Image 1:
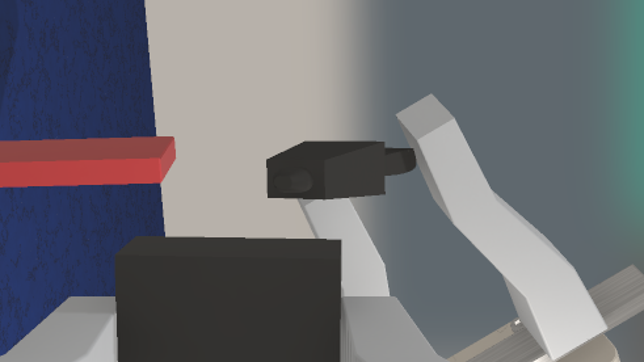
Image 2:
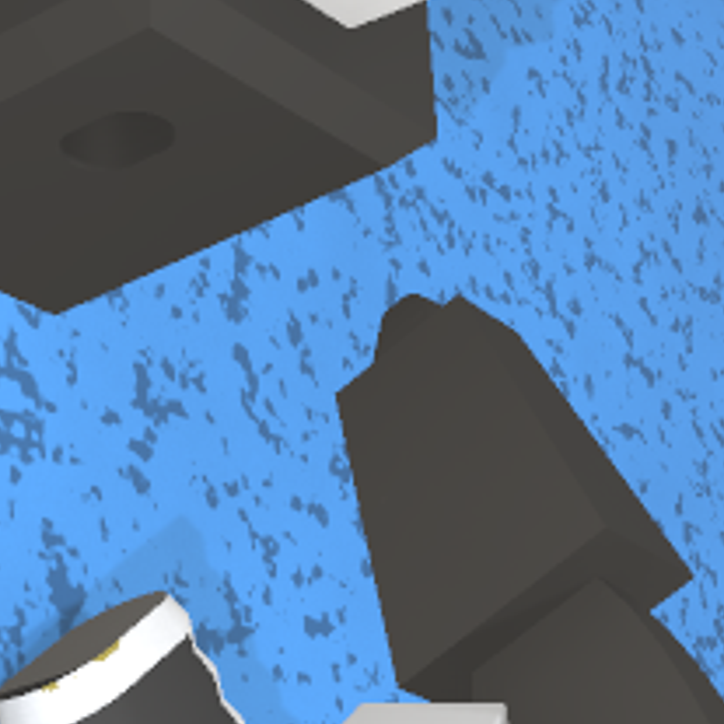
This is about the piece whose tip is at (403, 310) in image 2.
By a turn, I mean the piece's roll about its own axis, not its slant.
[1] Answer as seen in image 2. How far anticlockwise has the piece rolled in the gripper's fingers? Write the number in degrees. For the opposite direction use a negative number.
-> 32
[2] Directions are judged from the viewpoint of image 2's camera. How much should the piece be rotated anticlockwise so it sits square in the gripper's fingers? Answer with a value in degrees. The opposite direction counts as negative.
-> -32
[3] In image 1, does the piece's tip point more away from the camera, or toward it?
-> Toward
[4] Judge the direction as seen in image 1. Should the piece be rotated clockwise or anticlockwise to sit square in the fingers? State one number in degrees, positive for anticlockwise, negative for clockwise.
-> 32
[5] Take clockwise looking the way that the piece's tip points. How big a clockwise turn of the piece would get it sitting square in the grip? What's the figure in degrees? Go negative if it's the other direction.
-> 32
